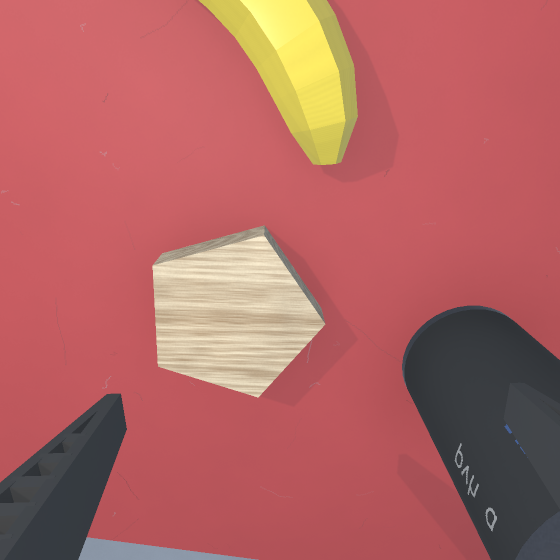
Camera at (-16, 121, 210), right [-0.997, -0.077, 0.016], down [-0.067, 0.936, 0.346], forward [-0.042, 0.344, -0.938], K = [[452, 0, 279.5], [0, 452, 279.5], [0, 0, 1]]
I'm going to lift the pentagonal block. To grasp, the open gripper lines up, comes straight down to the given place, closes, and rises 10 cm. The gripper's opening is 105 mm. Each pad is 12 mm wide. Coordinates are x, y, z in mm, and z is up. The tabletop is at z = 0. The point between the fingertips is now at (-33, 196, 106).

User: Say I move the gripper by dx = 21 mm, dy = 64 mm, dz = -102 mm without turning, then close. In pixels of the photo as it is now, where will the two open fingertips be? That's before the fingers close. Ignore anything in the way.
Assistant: (147, 390) and (345, 385)

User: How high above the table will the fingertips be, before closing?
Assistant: 4 mm

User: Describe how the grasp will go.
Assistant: A finger catches its edge, and pushes it aside.

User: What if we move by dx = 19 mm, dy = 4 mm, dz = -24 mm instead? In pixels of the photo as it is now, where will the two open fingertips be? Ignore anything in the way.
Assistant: (89, 373) and (412, 365)

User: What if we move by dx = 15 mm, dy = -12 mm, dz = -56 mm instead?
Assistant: (129, 291) and (405, 284)

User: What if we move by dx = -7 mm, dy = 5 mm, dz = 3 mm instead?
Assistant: (146, 434) and (530, 424)

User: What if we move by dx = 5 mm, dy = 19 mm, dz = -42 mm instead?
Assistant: (148, 384) and (427, 376)

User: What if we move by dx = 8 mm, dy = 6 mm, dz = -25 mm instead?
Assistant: (122, 378) and (441, 370)
